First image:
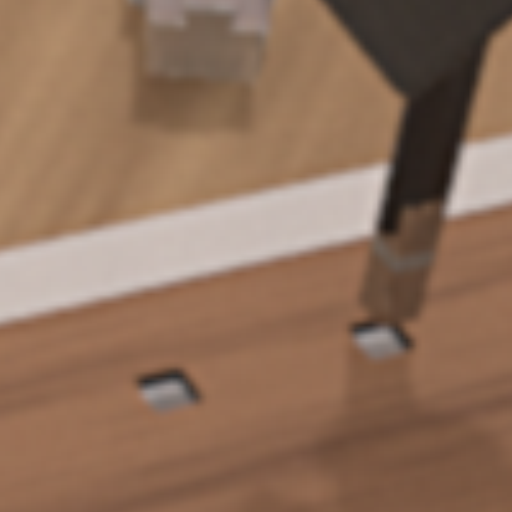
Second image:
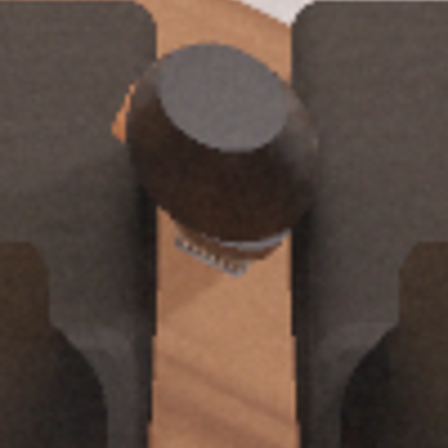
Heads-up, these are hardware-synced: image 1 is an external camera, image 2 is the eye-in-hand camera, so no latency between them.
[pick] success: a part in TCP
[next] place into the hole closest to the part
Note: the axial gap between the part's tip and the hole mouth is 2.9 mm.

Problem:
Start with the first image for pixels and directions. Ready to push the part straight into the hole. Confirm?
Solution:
Yes. It's lined up and straight, so guide it straight in.
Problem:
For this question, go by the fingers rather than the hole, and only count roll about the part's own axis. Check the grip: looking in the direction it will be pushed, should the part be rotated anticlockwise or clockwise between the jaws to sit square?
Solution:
It should be rotated anticlockwise between the jaws.
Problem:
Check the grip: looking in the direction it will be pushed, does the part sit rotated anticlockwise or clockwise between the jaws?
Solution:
It sits rotated clockwise between the jaws.
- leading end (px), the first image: (388, 310)
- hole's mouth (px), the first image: (381, 336)
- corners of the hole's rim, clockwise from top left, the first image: (345, 325), (391, 314), (418, 347), (371, 359)
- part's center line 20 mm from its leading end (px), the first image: (436, 111)
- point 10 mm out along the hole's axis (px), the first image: (404, 242)
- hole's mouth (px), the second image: (223, 228)
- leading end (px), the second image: (223, 226)
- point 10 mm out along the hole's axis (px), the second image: (223, 220)
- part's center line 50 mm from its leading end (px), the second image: (223, 172)
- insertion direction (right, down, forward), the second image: [0.00, 0.12, 0.99]
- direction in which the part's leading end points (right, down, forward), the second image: [0.00, 0.11, 0.99]
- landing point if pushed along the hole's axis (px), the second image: (223, 228)
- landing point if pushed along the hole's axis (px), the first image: (382, 336)
